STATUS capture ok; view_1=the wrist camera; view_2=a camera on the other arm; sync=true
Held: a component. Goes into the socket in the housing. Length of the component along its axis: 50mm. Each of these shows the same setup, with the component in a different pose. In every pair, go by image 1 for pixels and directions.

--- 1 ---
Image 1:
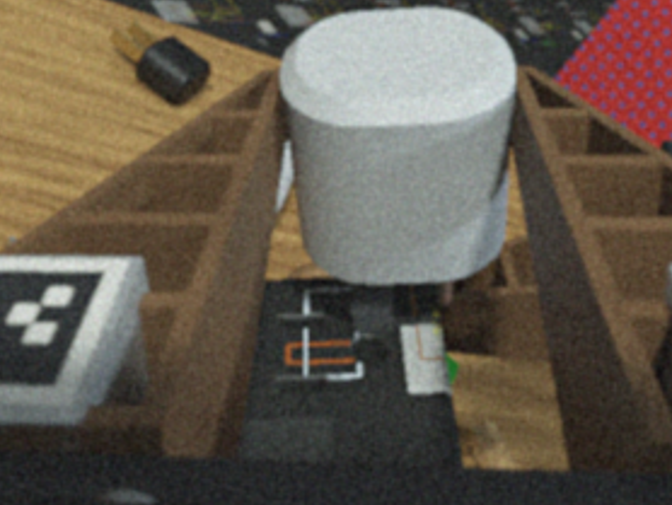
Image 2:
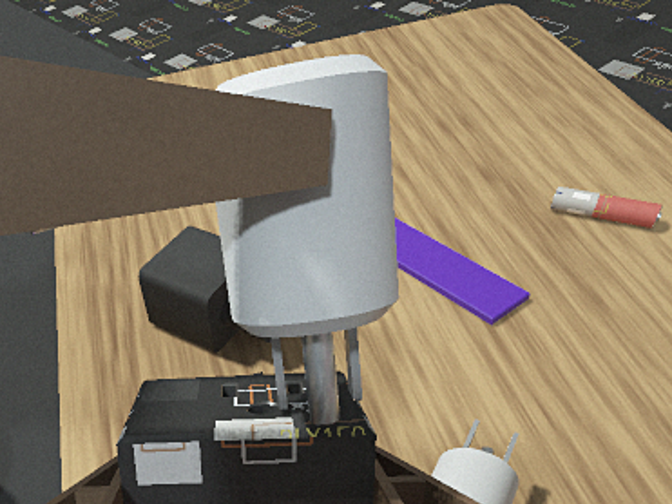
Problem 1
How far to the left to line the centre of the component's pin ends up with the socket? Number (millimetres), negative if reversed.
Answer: 11.7
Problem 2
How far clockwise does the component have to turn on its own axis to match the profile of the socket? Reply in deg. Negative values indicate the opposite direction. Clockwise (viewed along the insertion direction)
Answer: -1.6
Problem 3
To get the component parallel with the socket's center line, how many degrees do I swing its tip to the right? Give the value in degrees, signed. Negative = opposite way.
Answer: -1.6
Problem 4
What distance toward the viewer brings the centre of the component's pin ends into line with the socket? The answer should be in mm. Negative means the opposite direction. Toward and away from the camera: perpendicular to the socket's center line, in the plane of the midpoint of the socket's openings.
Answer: 10.0
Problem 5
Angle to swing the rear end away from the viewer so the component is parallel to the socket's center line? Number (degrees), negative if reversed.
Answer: 5.6
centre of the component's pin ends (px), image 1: (403, 297)
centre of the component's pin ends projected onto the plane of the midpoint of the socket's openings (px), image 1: (403, 303)
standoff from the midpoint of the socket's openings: 1.5 mm

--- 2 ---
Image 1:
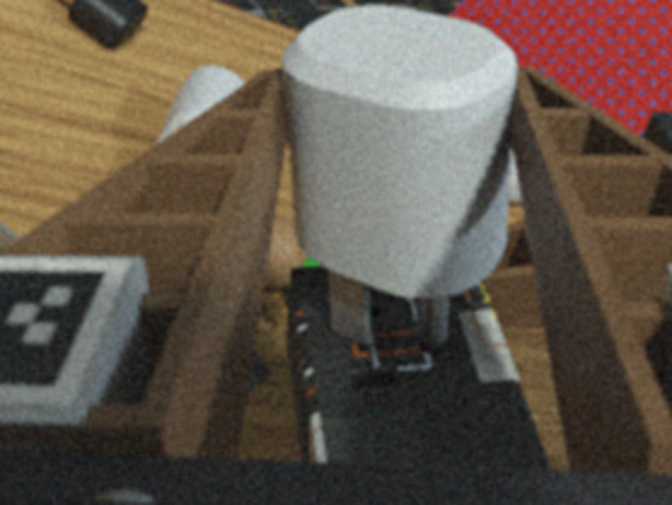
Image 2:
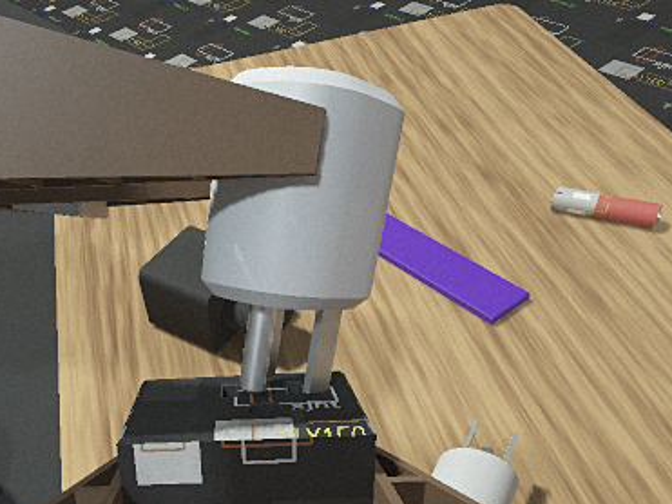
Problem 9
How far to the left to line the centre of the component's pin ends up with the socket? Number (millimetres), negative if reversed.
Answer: -0.3
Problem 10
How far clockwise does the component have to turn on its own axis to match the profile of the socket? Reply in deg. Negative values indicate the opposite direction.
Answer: -41.3
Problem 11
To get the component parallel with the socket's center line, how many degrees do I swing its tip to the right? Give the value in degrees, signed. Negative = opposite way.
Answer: -7.6
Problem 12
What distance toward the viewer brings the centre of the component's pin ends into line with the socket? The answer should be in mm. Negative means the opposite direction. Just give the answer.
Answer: 1.7
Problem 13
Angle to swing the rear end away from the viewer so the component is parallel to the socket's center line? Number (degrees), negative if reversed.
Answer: -7.6
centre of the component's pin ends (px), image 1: (399, 323)
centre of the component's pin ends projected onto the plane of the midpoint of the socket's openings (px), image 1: (397, 331)
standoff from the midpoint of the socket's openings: 2.0 mm

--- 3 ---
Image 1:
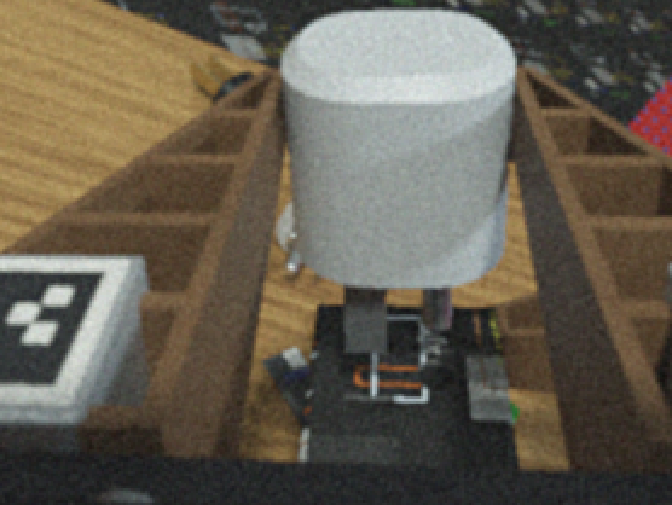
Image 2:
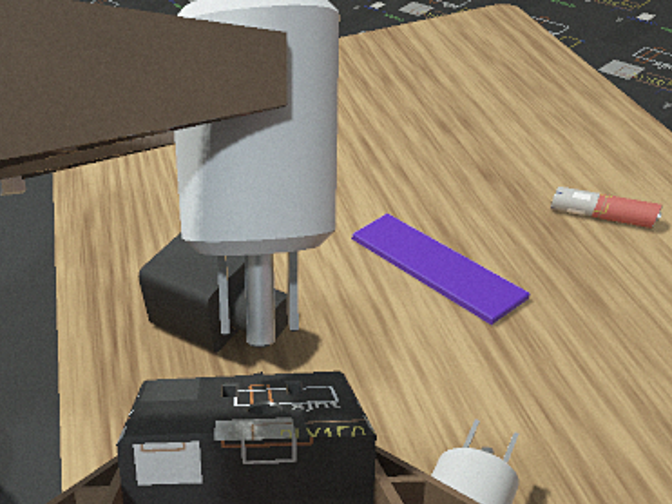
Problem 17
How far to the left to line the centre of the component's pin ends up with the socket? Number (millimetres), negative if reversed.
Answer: 0.0
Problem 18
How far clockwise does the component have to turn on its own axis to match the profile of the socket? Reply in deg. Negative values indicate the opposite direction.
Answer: 0.0
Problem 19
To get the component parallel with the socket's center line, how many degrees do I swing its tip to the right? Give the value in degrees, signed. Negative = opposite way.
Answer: -0.1
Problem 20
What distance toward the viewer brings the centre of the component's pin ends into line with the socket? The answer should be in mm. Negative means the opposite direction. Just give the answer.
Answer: -0.2
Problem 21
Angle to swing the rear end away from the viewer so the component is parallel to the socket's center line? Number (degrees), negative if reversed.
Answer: 0.0
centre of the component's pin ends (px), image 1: (399, 322)
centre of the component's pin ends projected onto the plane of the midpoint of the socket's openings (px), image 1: (399, 375)
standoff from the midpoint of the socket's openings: 11.7 mm

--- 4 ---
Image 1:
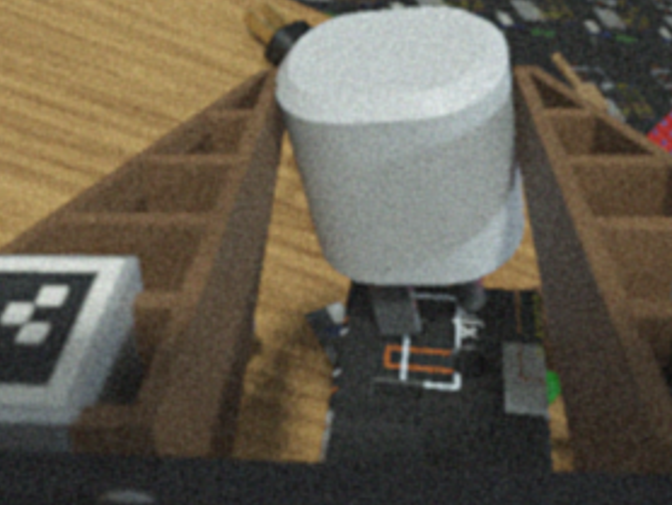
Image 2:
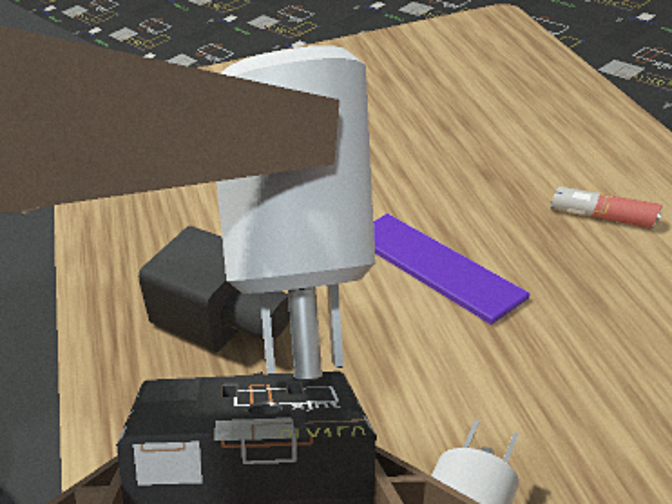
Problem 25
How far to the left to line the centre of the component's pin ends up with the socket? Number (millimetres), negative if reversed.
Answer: 0.4
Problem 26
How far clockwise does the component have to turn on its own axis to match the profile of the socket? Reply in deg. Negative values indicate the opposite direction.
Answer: -1.2
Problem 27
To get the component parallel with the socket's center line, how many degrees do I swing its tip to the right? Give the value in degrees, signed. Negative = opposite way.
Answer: -7.9
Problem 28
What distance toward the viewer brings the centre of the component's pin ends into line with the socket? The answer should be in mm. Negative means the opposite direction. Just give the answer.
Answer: 8.1
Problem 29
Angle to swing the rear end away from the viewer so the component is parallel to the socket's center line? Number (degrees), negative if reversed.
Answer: 3.3
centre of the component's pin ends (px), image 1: (435, 301)
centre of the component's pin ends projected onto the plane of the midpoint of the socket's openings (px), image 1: (434, 319)
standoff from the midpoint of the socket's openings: 4.3 mm

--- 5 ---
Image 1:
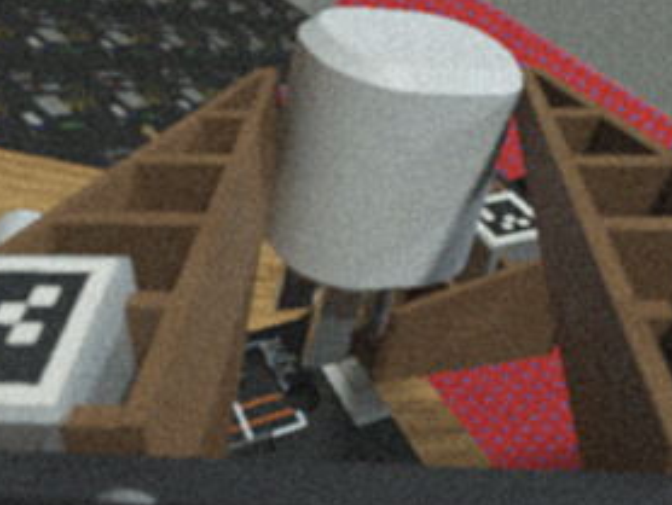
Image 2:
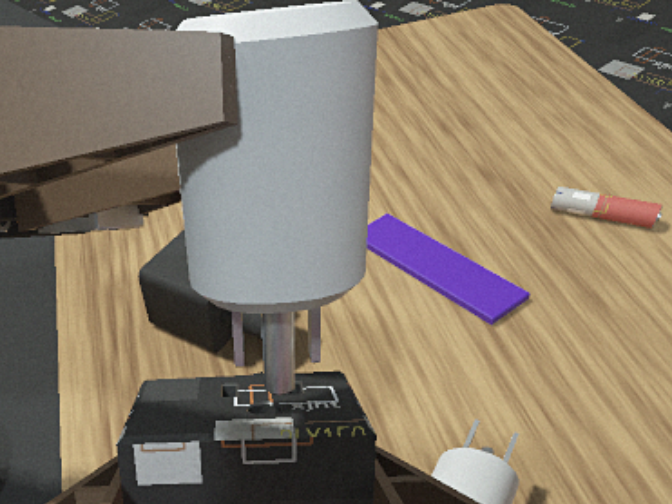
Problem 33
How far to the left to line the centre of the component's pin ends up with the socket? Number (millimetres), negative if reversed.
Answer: 10.3
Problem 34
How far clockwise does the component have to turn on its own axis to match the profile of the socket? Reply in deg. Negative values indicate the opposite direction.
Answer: -1.4
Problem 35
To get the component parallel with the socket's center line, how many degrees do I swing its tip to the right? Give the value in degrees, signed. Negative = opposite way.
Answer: 10.5
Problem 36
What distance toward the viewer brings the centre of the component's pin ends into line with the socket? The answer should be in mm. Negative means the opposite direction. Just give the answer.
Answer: 7.0
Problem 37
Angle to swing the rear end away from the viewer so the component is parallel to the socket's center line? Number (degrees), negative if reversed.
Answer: -3.5
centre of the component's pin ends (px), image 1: (335, 332)
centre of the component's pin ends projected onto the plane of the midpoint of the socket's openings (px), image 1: (333, 374)
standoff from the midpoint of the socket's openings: 8.7 mm

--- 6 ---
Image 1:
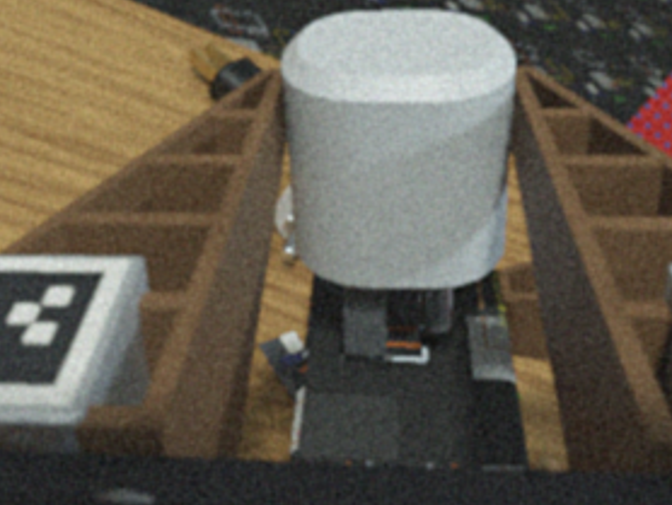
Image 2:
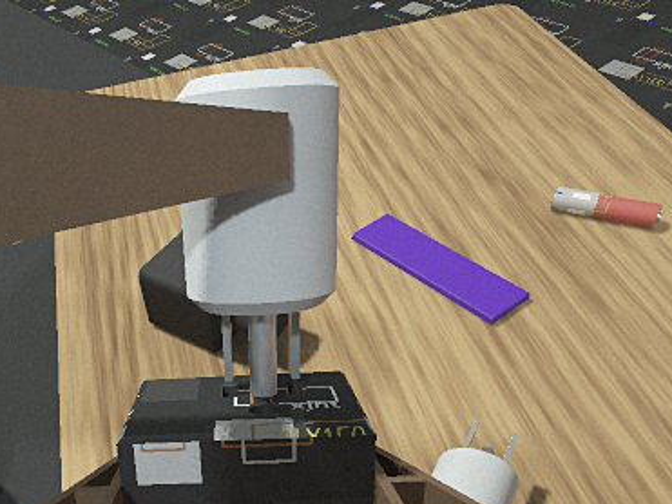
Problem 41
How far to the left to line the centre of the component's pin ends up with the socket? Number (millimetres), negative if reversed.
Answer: 0.0
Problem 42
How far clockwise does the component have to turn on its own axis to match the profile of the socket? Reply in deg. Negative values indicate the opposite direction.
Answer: 0.0
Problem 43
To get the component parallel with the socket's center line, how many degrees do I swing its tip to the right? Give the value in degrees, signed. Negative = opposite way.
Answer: 0.0
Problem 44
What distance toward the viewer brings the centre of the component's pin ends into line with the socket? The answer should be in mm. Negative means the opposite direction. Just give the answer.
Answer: 0.0
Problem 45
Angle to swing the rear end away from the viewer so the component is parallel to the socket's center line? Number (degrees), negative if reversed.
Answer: 0.0
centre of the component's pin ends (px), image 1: (399, 323)
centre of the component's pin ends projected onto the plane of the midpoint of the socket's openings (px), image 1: (399, 335)
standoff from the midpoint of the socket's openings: 2.4 mm
